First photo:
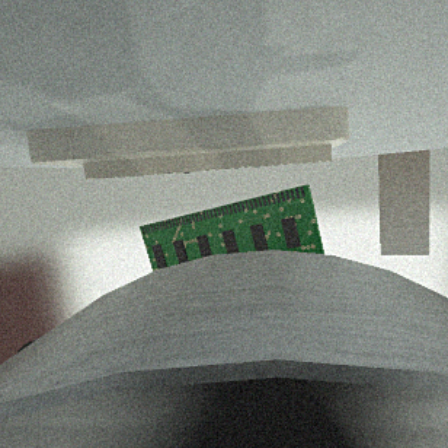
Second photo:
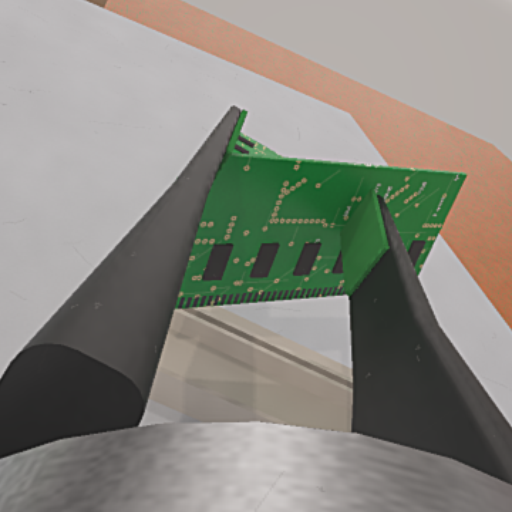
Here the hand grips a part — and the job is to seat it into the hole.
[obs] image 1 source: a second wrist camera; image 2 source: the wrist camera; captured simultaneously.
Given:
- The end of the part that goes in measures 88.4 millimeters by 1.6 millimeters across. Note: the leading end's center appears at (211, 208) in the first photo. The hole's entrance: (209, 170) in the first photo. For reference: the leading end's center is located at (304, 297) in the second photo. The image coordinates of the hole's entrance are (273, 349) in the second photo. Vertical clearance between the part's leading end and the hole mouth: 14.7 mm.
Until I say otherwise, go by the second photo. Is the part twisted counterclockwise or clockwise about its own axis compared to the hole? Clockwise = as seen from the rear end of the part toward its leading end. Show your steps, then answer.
Across its leading end, its midline runs from (170, 308) to (405, 289)
Matched to the hole, that would run from (170, 255) to (432, 336)
So it's rolled about 30° counterclockwise
Final answer: Counterclockwise
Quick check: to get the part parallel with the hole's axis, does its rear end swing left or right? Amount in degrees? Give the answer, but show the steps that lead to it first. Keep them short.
Leading end at (304, 297)
30 mm back along its center line: (338, 214)
If it were straight, that would be at (354, 220)
The difference has a component of 16.3 px left
At about 3.51 px/mm, that's 16.3 / 3.51 = 4.6 mm
Its rear end leans asin(4.6 / 30) = 9° that way, so its leading end points right
Final answer: Right, 9 degrees
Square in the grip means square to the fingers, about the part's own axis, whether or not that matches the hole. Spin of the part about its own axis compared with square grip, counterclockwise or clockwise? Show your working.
Across its leading end, its midline runs from (170, 308) to (405, 289)
Square in the fingers, that would run from (170, 255) to (432, 337)
So it's rolled about 30° counterclockwise
Final answer: Counterclockwise
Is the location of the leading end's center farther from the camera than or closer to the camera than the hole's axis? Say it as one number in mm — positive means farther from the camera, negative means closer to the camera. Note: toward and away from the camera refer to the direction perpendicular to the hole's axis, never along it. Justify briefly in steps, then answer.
The second photo: leading end at (304, 297), hole at (273, 349)
The first photo: leading end at (211, 208), hole at (209, 170)
Let g be the gap along the axis, d the offset away from the second photo's camera, and s the offset to the right in the second photo
s ≈ -0.9 mm
In the second photo it looks 16.8 mm out along the axis: 0.8 g + 0.6 d = 16.8
In the first photo it looks 15.1 mm out along the axis: 1.0 g + 0.04 d - 0.01 s = 15.1
Solving: g = 14.8 mm, d = 8.3 mm
Final answer: 8.3
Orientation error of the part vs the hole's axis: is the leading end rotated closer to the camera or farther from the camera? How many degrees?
Farther, 4 degrees
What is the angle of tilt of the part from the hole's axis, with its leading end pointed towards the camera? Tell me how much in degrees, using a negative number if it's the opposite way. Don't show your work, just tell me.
-4
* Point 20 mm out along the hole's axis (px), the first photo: (214, 222)
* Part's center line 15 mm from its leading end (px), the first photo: (221, 243)
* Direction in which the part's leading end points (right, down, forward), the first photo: [-0.24, -0.96, -0.16]
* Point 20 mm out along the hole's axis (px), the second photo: (306, 298)
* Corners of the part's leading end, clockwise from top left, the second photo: (169, 305), (404, 287), (406, 290), (170, 310)
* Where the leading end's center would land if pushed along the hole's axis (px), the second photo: (280, 332)
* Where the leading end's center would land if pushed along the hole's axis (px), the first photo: (208, 171)
